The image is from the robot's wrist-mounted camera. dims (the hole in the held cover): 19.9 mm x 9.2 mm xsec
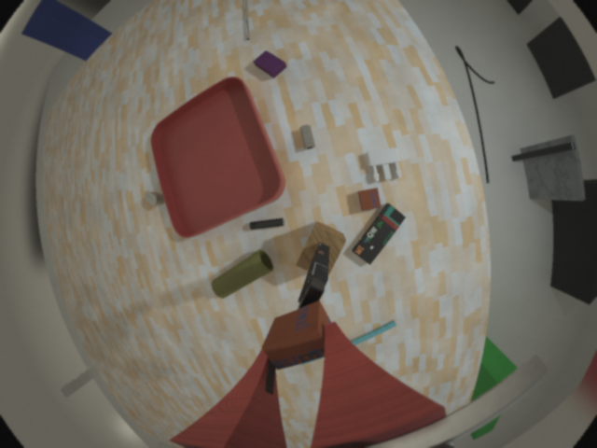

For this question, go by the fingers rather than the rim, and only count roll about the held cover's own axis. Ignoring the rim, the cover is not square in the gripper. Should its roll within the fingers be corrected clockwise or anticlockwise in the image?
Anticlockwise

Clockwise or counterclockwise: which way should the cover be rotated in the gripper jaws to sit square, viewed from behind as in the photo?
Counterclockwise

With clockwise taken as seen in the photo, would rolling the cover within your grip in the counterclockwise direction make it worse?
No

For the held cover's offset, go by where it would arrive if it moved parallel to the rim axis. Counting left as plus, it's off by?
1.3 mm

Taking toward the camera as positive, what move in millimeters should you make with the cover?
1.7 mm

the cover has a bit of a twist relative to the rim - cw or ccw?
cw

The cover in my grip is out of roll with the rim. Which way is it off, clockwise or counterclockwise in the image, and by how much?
Clockwise, by 38°.

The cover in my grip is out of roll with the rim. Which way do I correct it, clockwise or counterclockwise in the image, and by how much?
Counterclockwise, by 38°.
